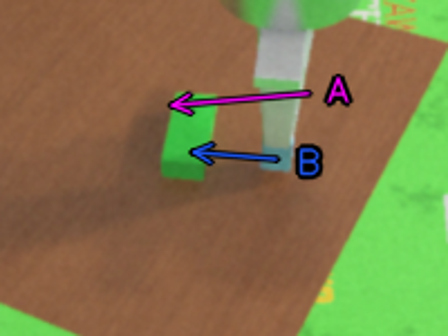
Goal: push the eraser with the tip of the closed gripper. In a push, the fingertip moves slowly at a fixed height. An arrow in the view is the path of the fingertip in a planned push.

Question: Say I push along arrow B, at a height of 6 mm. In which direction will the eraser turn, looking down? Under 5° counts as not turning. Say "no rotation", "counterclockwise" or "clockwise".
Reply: clockwise

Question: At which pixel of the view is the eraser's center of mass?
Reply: [189, 135]

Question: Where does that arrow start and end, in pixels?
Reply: From [276, 159] to [193, 152]
